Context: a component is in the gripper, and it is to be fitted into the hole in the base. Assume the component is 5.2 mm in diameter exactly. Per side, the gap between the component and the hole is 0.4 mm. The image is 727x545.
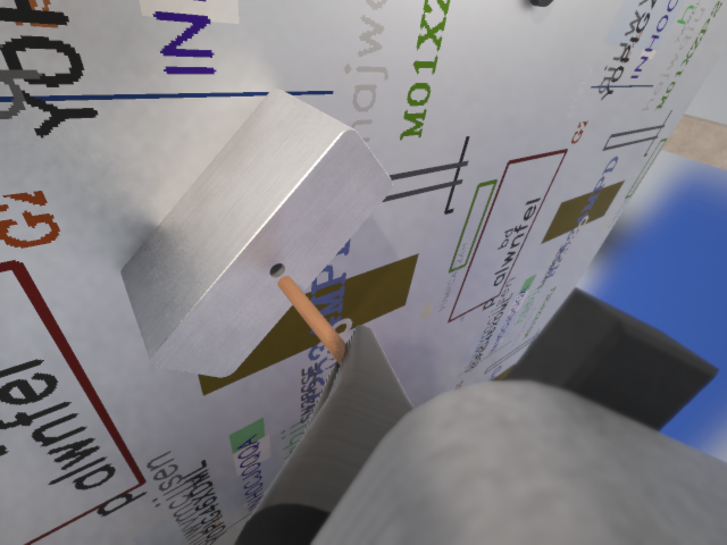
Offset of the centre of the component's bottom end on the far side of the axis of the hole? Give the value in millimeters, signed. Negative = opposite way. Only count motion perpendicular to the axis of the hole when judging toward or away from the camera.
0.2

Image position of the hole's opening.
(277,270)

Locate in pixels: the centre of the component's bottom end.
(284,282)

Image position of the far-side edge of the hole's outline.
(281,275)

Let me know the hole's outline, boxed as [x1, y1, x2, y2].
[269, 263, 285, 277]

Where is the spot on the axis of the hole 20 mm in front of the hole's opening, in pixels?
(305,304)

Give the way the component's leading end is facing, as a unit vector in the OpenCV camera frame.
[-0.59, -0.55, 0.59]

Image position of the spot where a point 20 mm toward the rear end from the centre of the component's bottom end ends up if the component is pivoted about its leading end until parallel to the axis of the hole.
(313,318)

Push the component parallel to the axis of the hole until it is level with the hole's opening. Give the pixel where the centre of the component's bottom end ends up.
(276,271)
